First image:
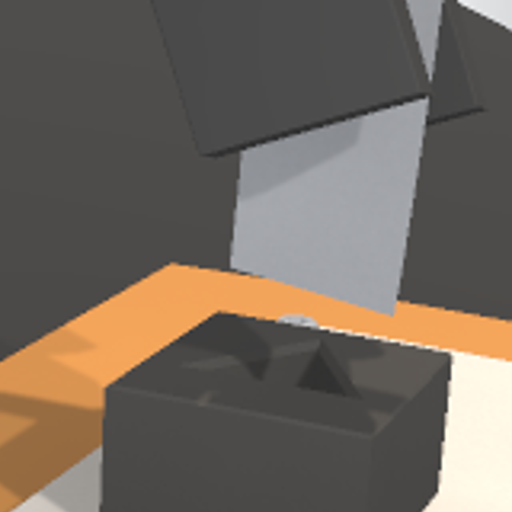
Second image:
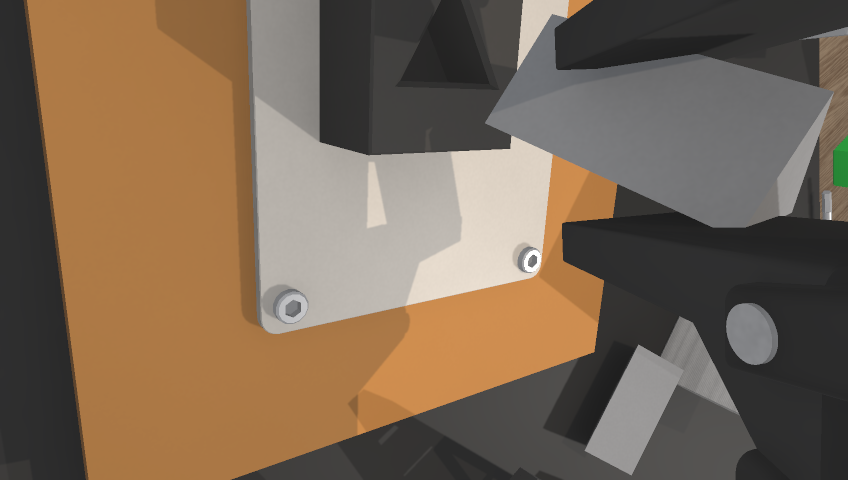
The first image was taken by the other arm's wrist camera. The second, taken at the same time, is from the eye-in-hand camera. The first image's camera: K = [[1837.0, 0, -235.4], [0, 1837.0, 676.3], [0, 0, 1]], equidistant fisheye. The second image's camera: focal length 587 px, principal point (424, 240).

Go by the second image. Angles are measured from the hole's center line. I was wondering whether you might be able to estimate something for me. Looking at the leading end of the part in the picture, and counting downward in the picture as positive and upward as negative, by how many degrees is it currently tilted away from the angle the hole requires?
-14.0°

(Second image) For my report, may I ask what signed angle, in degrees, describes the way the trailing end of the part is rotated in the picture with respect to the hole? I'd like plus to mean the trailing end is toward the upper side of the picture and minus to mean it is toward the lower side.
-14.0°

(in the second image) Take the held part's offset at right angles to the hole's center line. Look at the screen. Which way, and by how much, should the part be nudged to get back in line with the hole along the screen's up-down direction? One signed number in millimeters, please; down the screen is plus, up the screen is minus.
-5.5 mm

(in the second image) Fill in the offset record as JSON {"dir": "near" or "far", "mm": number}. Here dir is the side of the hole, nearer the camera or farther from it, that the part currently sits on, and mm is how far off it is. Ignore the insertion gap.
{"dir": "far", "mm": 5.3}

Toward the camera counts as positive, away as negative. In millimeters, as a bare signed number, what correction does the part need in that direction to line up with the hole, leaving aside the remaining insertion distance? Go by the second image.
5.3

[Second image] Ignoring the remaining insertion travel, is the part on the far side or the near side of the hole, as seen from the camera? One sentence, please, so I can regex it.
It is on the far side.

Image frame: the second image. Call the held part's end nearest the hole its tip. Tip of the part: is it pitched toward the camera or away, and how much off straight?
Toward, 8.0°

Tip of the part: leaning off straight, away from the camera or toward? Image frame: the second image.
Toward

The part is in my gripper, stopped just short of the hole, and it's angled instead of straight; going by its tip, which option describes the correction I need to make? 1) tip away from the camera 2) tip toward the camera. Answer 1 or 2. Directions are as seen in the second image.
1
